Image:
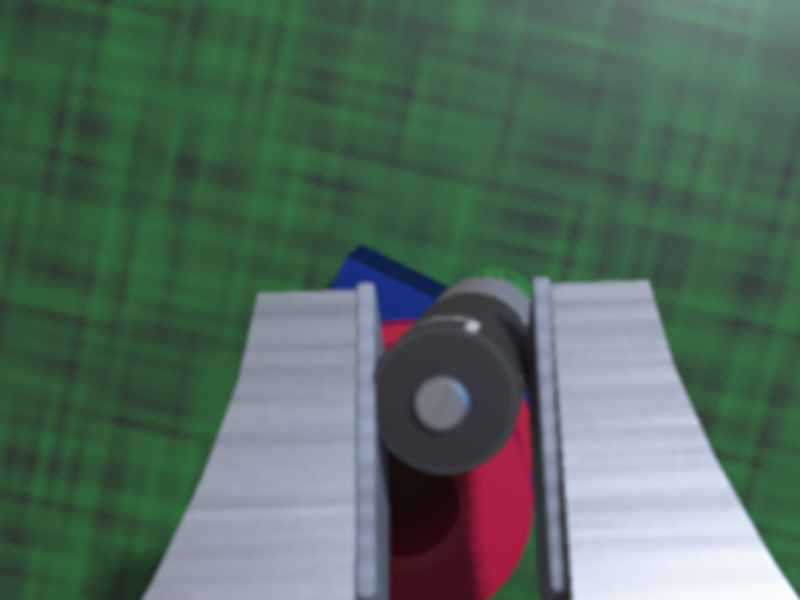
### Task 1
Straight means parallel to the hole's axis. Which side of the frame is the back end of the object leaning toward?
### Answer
Left
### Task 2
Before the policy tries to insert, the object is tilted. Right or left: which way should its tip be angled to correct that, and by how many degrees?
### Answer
Left, 6 degrees
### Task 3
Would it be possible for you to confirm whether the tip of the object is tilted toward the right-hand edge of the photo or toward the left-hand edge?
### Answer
It is tilted toward the right-hand edge.
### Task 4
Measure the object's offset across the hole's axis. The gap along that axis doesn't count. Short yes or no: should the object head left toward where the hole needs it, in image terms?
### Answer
Yes
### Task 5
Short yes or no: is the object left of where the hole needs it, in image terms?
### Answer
No
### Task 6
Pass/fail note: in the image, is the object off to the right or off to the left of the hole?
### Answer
Off to the right
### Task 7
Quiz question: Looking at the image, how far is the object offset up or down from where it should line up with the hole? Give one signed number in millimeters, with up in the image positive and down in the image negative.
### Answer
+21.9 mm
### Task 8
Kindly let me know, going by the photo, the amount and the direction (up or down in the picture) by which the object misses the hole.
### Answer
Up, 21.9 mm
